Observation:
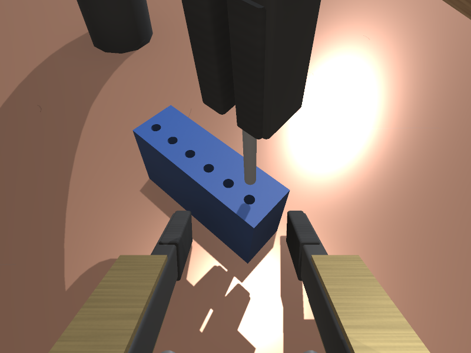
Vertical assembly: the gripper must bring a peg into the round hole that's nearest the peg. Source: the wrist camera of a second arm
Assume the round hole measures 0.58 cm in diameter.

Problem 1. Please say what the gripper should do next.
Swing the peg's upper end 4° right and 5° to the far side, pivoting on its tip. Shift the peg 0.7 mm right. Then guide it straight in.
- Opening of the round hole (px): [249, 199]
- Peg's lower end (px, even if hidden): [250, 180]
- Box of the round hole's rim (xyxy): [243, 194, 255, 204]
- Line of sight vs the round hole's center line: 31°
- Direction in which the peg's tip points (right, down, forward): [0.04, 0.50, 0.87]
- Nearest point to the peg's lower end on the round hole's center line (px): [251, 179]
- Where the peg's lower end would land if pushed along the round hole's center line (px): [247, 200]
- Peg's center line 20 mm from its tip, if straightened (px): [253, 153]
